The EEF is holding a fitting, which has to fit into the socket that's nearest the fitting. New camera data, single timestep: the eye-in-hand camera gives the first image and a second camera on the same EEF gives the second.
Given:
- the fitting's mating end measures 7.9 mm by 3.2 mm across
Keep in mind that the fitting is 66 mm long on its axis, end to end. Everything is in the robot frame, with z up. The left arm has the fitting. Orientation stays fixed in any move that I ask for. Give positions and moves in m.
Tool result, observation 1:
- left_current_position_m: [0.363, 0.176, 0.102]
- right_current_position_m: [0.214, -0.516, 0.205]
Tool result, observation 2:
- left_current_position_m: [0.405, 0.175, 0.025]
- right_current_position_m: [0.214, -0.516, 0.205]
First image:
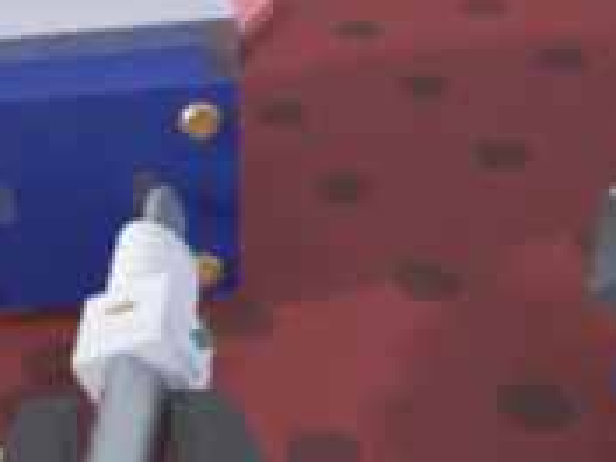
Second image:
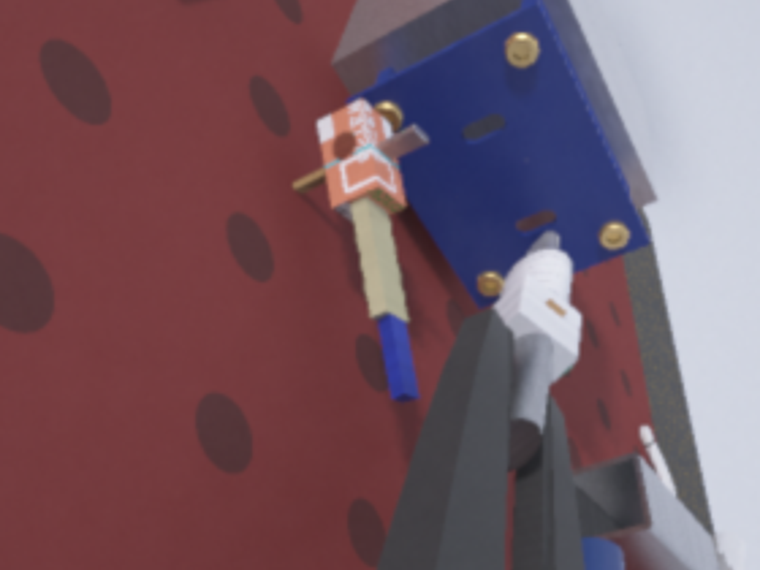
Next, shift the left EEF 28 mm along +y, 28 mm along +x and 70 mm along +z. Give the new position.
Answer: [0.433, 0.203, 0.095]
